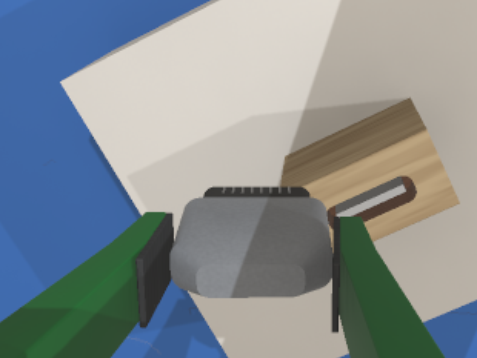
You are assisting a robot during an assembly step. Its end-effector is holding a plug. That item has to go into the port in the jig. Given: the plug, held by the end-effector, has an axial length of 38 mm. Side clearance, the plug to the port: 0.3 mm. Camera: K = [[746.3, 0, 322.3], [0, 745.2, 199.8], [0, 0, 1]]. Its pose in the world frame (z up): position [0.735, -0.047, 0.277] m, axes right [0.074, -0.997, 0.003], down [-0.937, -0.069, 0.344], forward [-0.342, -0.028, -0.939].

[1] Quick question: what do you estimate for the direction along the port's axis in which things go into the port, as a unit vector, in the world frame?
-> [0.00, 0.00, -1.00]
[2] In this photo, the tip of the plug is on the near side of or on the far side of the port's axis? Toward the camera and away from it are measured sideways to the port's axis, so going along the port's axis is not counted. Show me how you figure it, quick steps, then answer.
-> Tip at (257, 200), port at (371, 204)
Gap along the axis ≈ 23.0 mm
Pushed straight in, it lands at (264, 169)
Its miss has a component of 33.7 px to the near side
Scale that way ≈ 3.71 px/mm
Offset = 33.7 / 3.71 = 9.1 mm
Answer: near side
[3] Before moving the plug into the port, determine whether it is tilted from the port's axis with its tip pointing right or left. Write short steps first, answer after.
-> Tip at (257, 200)
30 mm back along its center line: (252, 261)
If it were straight, that would be at (244, 256)
The difference has a component of 8.1 px right
At about 5.4 px/mm, that's 8.1 / 5.4 = 1.5 mm
Its back end leans asin(1.5 / 30) = 3° that way, so its tip points left
Answer: left
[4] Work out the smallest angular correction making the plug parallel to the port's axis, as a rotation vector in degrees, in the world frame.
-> [-3, 2, 0]
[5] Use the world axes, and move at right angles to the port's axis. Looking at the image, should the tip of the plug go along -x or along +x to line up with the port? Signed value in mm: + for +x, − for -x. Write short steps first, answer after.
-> Move right ≈ 27.2 mm, along [0.06, -1.00, 0.00]
Move to the far side ≈ 9.1 mm, along [-1.00, -0.06, 0.00]
x: 27.2 × 0.06 + 9.1 × -1.0 = -7.5 mm
Answer: -7.5
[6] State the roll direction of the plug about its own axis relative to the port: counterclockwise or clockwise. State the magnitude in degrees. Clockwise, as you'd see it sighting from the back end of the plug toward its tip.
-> 27 degrees clockwise
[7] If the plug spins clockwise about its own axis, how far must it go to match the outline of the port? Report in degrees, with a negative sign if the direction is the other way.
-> -27
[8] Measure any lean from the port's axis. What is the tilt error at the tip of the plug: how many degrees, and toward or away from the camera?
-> 2° toward the camera
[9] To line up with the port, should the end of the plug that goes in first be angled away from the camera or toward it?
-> away
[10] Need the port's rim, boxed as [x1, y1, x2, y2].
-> [326, 175, 416, 231]
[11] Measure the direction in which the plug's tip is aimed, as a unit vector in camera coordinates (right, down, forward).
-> [-0.05, -0.37, 0.93]
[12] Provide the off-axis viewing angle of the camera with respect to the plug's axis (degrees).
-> 22
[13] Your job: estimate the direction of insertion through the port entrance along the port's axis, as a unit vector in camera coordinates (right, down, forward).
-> [0.00, -0.34, 0.94]
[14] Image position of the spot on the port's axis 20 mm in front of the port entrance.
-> (376, 234)
